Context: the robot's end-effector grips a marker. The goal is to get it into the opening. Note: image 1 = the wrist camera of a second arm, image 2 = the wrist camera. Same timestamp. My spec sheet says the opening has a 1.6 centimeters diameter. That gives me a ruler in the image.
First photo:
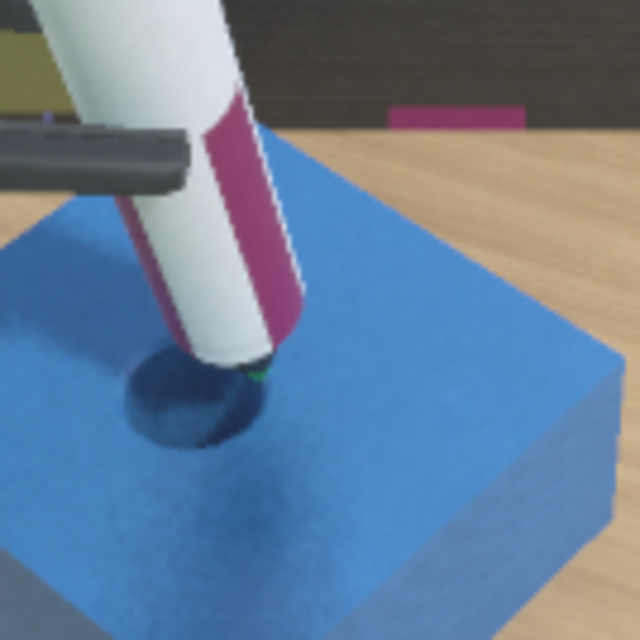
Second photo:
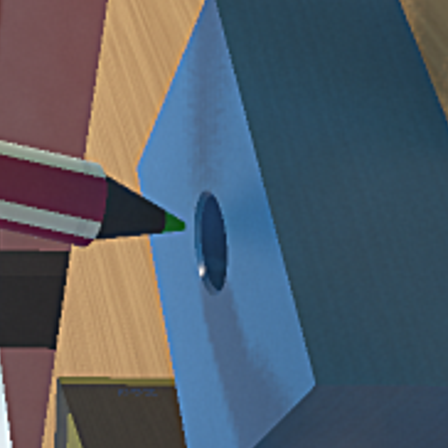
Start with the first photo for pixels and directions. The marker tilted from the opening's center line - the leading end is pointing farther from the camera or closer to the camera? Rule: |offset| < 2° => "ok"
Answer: Farther
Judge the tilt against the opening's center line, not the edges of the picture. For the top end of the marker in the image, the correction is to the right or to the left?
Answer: right
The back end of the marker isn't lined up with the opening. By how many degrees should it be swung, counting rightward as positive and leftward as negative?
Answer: +7°
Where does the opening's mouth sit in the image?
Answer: [193, 389]
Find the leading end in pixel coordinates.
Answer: [259, 374]
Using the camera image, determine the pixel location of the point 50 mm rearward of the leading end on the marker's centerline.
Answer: [178, 146]
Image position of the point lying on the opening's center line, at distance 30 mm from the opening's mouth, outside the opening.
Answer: [171, 204]
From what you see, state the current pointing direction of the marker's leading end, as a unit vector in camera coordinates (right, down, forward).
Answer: [0.06, 0.52, 0.85]
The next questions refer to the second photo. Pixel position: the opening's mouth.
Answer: [210, 242]
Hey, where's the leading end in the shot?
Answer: [184, 226]
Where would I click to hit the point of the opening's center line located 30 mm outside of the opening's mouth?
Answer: [35, 241]
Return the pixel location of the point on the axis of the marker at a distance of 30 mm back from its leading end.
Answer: [26, 190]
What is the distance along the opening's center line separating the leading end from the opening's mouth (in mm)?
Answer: 2.1 mm
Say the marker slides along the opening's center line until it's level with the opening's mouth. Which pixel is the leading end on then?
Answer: [196, 226]
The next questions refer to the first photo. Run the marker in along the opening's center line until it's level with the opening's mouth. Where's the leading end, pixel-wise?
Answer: [260, 386]
